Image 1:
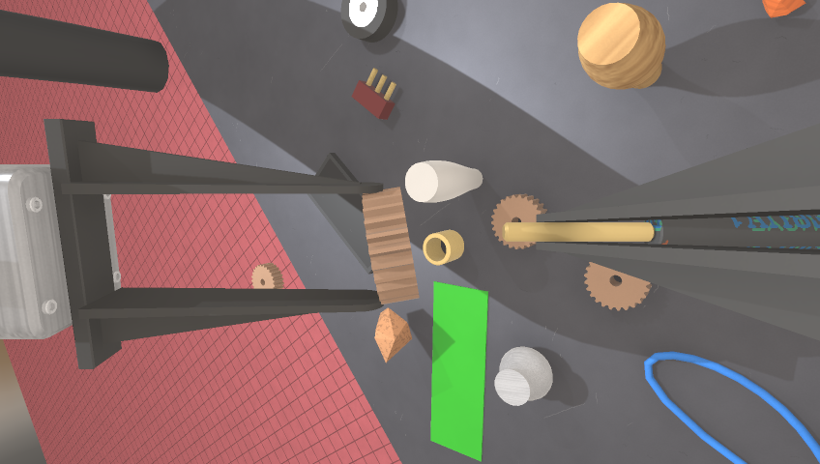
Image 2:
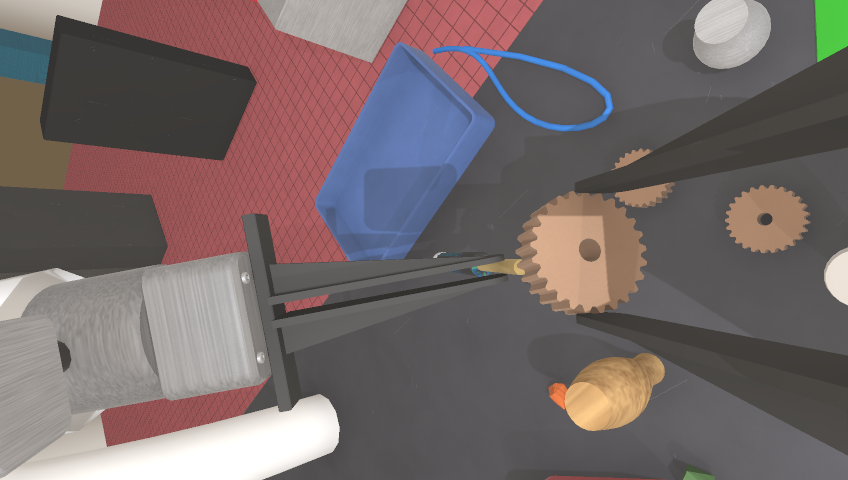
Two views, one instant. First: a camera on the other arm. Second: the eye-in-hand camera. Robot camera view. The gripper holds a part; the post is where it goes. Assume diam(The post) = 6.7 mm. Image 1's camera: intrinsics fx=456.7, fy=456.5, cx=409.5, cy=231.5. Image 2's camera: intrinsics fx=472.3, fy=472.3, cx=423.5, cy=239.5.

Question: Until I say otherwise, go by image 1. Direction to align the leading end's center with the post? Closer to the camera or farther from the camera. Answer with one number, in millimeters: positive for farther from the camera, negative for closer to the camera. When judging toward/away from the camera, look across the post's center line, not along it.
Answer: -4.8
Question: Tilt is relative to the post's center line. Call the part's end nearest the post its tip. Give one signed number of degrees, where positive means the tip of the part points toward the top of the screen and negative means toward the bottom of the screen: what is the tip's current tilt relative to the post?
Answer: 9.9
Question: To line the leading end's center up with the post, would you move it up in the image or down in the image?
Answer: up
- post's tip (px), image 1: (503, 231)
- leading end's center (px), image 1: (409, 242)
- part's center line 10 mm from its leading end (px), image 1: (382, 247)
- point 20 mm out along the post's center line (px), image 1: (446, 231)
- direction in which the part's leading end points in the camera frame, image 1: [0.99, -0.17, 0.01]
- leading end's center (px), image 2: (570, 256)
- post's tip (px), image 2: (522, 267)
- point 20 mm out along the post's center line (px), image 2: (543, 268)
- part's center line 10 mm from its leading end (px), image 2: (584, 251)
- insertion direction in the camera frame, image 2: [-0.20, 0.03, 0.98]
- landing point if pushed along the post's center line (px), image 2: (531, 256)
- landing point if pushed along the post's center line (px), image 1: (500, 242)
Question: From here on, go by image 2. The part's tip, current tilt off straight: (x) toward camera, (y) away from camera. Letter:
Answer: y
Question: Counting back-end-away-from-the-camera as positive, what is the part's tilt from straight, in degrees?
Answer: -2.2 degrees
